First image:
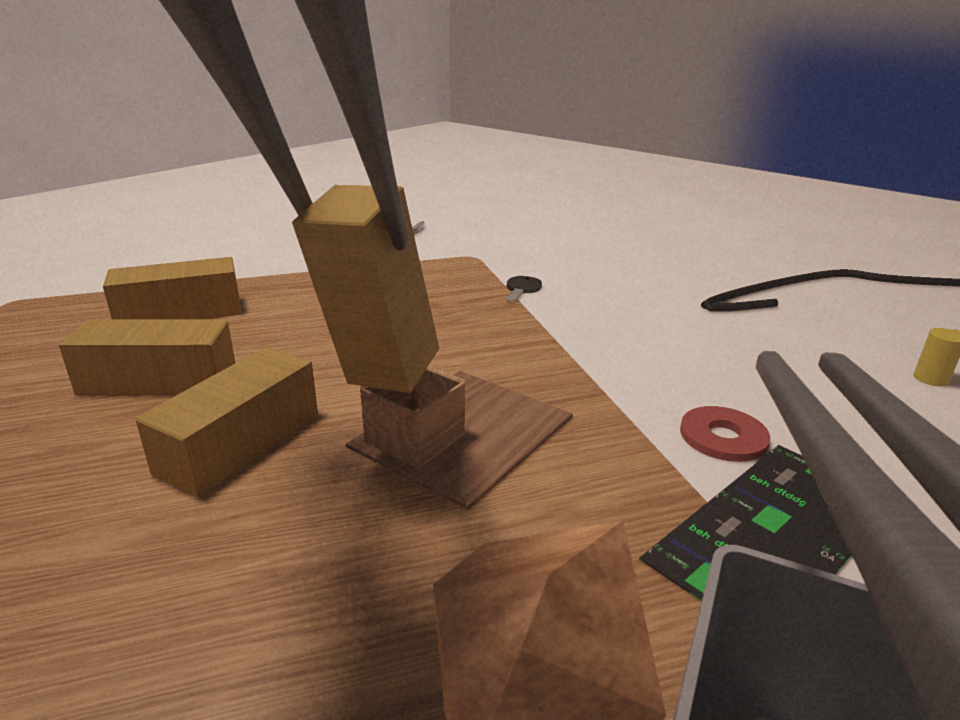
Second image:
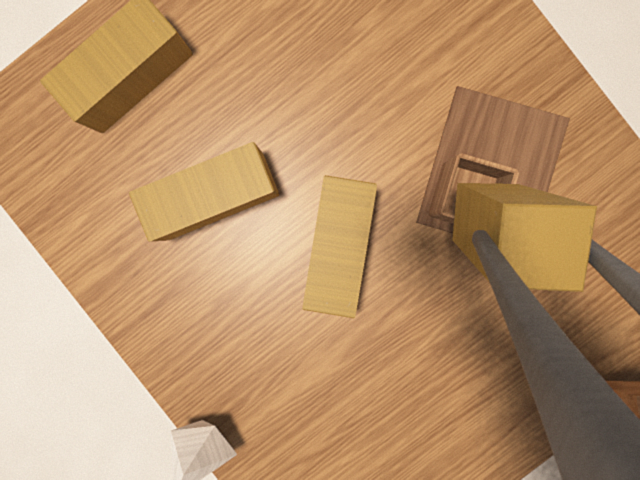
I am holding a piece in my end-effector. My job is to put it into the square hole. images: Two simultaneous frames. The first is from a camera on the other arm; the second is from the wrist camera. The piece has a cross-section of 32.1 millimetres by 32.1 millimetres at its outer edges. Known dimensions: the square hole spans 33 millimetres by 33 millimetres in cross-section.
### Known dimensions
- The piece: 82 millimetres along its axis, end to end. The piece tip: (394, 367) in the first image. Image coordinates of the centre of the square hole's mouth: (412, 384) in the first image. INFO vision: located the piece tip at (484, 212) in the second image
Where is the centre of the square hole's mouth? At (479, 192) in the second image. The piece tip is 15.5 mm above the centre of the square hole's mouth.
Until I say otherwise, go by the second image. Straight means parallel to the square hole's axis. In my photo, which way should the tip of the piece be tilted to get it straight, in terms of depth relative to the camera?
Toward the camera
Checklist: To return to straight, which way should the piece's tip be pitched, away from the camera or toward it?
The tip should be pitched 7° toward the camera.
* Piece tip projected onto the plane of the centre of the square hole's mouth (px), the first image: (396, 395)
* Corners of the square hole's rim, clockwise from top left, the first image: (364, 387), (409, 361), (460, 381), (416, 410)
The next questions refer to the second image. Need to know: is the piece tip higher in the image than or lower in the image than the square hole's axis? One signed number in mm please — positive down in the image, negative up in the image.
+11.8
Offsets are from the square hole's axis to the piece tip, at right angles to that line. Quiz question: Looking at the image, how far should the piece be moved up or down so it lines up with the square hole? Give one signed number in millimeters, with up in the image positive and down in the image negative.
+11.8 mm
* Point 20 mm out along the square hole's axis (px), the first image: (411, 347)
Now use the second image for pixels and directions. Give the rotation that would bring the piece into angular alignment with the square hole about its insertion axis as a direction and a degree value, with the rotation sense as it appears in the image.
clockwise 15 deg
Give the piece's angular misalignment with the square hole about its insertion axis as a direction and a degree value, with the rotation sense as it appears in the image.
anticlockwise 15 deg
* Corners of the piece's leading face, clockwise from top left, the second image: (458, 184), (516, 185), (510, 240), (453, 238)
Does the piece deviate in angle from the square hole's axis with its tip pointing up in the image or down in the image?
Up
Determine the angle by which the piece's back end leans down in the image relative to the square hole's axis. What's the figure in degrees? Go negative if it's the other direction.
+11
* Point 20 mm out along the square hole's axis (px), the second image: (493, 188)
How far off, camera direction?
5.1 mm too close to the camera.
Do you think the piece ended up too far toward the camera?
Yes
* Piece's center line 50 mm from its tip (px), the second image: (515, 231)
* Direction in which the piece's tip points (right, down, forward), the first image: [0.15, 0.78, 0.61]
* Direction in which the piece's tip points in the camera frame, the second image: [0.11, -0.23, 0.97]
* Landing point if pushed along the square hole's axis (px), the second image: (474, 213)
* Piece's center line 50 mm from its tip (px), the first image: (368, 273)
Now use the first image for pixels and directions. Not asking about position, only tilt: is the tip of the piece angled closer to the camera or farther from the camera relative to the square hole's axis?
Farther
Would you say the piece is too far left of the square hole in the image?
Yes
